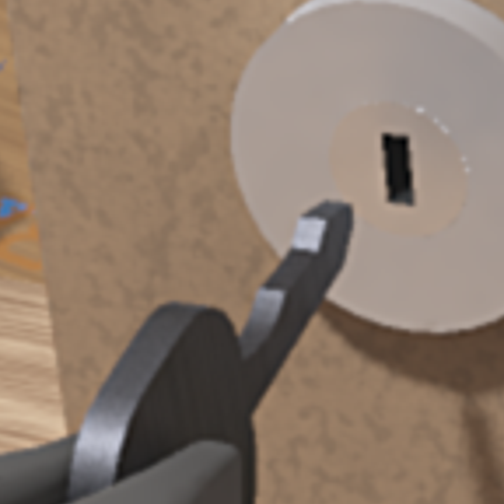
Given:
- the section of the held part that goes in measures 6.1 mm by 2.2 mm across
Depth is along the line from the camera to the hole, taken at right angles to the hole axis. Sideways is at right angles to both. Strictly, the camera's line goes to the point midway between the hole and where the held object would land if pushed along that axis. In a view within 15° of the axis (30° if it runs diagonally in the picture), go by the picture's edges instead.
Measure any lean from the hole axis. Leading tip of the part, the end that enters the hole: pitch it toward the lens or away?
Away

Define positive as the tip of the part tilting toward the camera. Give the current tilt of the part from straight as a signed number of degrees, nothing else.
5.0

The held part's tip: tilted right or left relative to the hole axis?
left

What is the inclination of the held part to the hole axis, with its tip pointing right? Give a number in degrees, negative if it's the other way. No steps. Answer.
-7.5

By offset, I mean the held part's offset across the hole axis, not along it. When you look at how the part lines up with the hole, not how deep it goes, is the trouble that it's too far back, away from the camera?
Yes

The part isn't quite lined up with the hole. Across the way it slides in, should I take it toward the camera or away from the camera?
toward

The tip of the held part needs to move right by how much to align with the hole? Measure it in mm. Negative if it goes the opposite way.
1.1

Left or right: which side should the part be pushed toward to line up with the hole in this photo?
right

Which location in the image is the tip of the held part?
(340, 211)

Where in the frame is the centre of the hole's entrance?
(398, 169)

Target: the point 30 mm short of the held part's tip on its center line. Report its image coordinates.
(197, 441)

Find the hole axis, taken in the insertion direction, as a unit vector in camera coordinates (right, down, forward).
[0.29, -0.47, 0.84]

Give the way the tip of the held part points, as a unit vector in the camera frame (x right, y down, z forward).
[0.24, -0.60, 0.76]

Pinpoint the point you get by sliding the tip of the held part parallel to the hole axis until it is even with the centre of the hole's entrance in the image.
(381, 167)

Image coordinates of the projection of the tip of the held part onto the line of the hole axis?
(357, 213)
